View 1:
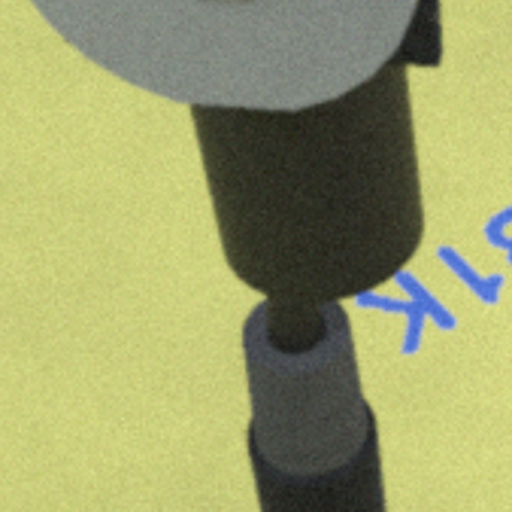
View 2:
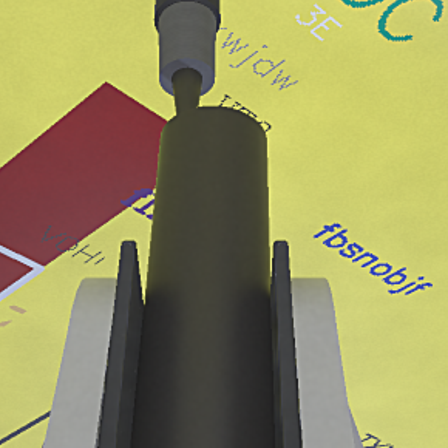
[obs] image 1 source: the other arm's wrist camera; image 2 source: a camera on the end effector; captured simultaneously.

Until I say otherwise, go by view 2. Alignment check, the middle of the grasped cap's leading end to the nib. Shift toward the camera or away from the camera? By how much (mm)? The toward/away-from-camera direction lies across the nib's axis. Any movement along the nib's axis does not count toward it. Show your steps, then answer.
View 2: leading end at (213, 139), nib at (186, 121)
View 1: leading end at (324, 231), nib at (284, 257)
Let g be the gap along the axis, d the offset away from view 2's camera, and s the offset to the right in view 2
s ≈ 3.6 mm
In view 2 it looks 2.4 mm out along the axis: 0.72 g + 0.69 d - 0.01 s = 2.4
In view 1 it looks 2.9 mm across the axis (right is positive): -0.94 d - 0.33 s = 2.9
Solving: g = 7.6 mm, d = -4.3 mm
Answer: Away, 4.3 mm

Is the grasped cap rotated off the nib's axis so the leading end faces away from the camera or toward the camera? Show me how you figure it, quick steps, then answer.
If it were straight, the grasped cap would be seen about 48° from end-on
It's seen about 50° from end-on
Its tail end leans 50 - 48 = 2° away from the camera, so its leading end points toward the camera
Answer: Toward

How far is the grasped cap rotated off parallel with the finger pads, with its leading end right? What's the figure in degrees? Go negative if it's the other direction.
1

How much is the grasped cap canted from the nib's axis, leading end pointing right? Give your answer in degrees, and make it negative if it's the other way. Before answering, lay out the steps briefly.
Leading end at (213, 139)
30 mm back along its center line: (205, 368)
If it were straight, that would be at (219, 362)
The difference has a component of 14.1 px left
At about 9.84 px/mm, that's 14.1 / 9.84 = 1.4 mm
Its tail end leans asin(1.4 / 30) = 3° that way, so its leading end points right
Answer: 3
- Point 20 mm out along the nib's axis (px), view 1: (253, 54)
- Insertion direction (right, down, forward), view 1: [-0.02, 0.68, 0.73]
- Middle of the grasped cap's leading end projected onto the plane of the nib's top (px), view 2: (212, 98)
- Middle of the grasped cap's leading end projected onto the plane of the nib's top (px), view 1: (333, 301)

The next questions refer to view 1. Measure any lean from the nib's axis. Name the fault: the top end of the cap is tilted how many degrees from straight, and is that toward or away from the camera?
3 degrees away from the camera

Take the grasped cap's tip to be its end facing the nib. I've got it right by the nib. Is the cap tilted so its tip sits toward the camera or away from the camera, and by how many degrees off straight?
Tip toward the camera, 3°
